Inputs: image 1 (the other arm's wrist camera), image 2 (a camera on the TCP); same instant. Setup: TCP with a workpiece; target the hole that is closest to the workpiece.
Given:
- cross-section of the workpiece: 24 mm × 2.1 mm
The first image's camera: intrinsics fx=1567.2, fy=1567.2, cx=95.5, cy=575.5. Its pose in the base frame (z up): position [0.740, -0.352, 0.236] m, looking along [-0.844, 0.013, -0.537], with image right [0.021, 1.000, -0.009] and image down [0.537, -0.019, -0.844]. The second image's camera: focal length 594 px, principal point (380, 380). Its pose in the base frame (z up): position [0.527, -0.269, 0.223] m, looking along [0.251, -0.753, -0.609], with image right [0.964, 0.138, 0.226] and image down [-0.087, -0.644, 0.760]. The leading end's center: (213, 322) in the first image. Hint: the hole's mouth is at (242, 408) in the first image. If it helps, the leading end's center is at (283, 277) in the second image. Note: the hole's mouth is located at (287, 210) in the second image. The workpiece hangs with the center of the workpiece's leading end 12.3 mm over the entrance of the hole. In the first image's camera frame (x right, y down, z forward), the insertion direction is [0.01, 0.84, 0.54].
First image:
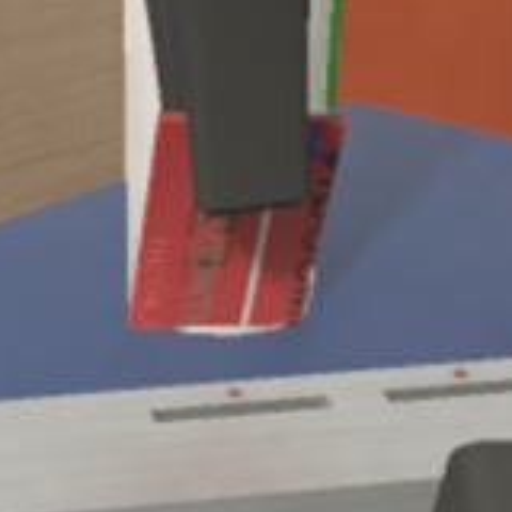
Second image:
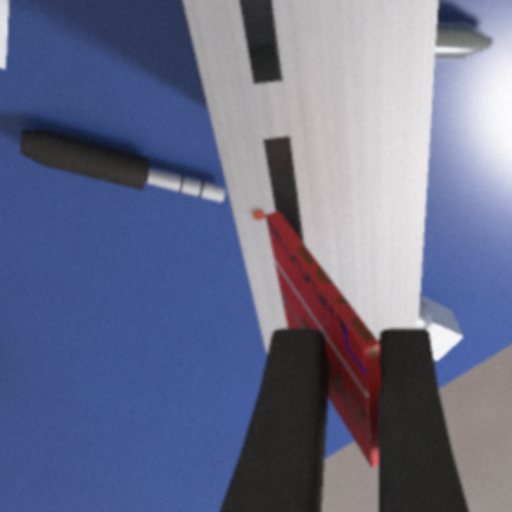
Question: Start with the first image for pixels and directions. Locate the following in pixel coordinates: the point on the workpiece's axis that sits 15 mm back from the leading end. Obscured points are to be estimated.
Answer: (231, 231)
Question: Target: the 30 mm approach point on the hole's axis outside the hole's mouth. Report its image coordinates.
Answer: (251, 203)
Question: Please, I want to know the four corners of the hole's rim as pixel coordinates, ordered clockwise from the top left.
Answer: (149, 410), (326, 394), (334, 407), (155, 423)
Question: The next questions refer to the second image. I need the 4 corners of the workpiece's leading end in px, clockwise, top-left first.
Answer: (264, 214), (278, 210), (299, 330), (288, 334)
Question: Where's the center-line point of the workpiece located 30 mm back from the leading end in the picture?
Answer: (368, 402)
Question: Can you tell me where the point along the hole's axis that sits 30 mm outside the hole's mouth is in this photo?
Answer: (315, 337)
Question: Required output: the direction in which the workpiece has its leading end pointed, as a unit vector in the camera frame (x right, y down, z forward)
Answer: [-0.47, -0.65, 0.60]
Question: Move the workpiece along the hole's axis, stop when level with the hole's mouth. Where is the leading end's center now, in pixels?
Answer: (274, 231)
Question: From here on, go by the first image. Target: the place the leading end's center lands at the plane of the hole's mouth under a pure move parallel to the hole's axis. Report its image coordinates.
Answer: (211, 402)
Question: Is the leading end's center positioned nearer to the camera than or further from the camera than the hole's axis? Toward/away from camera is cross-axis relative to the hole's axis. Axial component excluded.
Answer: Further
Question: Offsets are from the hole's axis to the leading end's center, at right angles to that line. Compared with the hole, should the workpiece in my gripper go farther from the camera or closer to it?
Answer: It should go closer to the camera.
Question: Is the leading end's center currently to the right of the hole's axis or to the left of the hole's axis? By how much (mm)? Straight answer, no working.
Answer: Left, 4.5 mm
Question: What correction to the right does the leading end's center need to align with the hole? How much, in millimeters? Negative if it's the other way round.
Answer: 4.5
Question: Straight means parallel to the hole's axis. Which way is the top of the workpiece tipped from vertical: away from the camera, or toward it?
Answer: toward
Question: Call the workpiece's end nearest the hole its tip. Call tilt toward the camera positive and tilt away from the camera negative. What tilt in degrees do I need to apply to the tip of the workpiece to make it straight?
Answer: +13°
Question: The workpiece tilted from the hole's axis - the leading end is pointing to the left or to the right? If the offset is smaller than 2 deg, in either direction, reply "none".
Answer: Left
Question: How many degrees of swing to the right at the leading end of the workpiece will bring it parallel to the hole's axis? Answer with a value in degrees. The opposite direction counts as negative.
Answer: 7
